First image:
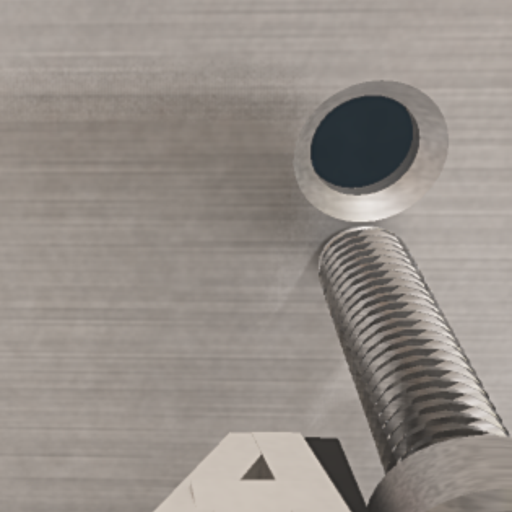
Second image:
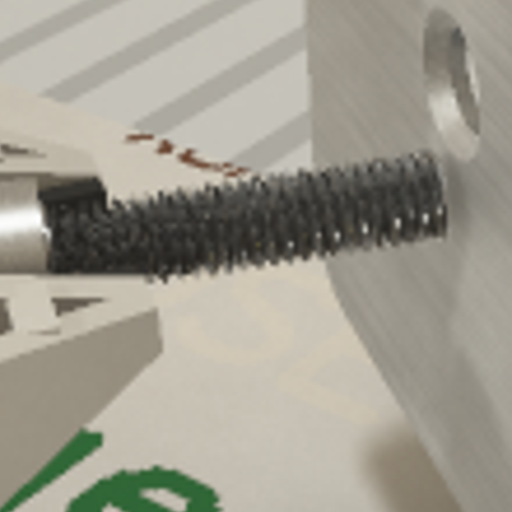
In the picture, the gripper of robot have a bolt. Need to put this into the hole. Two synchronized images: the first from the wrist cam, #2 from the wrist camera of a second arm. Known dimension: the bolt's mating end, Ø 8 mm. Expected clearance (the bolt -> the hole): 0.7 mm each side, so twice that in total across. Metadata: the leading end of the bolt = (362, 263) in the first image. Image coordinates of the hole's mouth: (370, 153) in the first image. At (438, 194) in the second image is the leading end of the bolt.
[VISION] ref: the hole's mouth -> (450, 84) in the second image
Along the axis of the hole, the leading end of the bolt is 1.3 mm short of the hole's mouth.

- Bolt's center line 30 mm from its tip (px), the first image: (461, 490)
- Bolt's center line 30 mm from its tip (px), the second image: (79, 249)
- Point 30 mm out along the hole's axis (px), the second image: (88, 151)
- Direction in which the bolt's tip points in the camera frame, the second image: [0.97, -0.12, 0.22]
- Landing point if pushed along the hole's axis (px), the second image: (453, 191)
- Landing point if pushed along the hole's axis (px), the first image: (358, 257)

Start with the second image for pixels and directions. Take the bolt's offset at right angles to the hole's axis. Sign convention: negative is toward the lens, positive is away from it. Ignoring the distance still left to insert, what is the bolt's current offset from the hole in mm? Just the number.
4.7

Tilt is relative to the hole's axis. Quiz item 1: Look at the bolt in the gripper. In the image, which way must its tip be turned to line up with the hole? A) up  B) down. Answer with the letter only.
A

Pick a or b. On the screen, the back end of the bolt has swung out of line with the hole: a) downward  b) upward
b

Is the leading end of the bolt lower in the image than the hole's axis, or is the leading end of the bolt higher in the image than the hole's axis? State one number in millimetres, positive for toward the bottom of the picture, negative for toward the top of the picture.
8.8

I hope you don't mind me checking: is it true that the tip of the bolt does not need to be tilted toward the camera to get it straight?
Yes

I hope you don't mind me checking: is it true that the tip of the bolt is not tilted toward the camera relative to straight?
No
